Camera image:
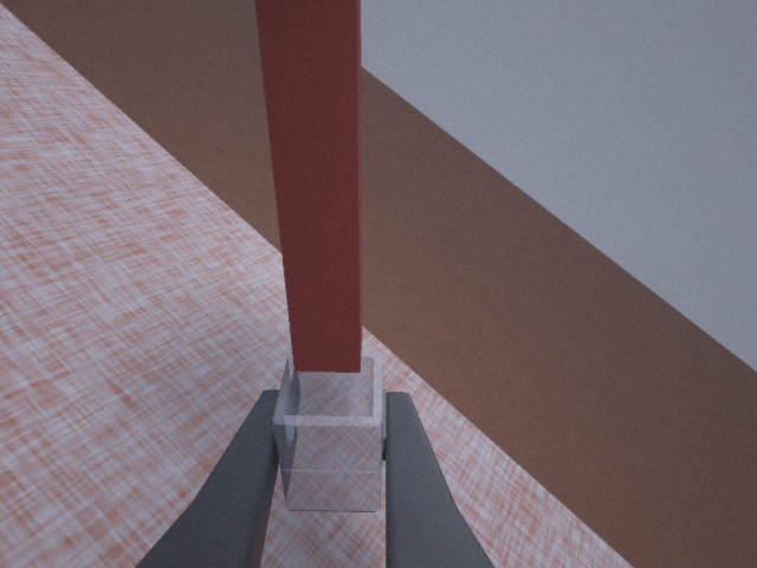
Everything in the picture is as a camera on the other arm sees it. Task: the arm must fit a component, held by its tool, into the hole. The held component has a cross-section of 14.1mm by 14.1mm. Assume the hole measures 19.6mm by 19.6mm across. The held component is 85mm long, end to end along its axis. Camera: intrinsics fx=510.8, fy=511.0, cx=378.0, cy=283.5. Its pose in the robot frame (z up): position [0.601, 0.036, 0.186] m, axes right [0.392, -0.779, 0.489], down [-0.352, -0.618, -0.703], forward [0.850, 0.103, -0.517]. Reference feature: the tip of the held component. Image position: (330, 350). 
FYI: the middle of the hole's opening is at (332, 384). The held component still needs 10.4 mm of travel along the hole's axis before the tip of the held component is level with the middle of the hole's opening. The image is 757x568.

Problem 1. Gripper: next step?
It's lined up and straight, so guide it straight in.
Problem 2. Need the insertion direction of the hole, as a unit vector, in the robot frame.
[0.17, -0.45, -0.88]
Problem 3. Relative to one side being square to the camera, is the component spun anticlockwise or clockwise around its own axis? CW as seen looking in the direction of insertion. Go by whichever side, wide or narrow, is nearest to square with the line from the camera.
clockwise
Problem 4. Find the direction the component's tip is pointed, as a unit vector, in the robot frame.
[0.17, -0.45, -0.88]
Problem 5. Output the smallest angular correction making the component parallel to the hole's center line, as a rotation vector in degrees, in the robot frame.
[0, 0, 0]
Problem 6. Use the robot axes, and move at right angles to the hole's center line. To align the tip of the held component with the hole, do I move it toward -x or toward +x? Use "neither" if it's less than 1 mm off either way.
neither
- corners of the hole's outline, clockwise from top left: (296, 355), (374, 357), (372, 416), (283, 415)
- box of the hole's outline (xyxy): [283, 355, 374, 416]
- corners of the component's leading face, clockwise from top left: (303, 330), (362, 331), (360, 373), (294, 372)
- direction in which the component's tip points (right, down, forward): [-0.01, 0.83, 0.55]
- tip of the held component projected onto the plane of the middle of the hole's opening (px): (332, 384)
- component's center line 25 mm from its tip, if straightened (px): (325, 255)
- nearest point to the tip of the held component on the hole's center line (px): (330, 350)
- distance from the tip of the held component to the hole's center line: 0 mm
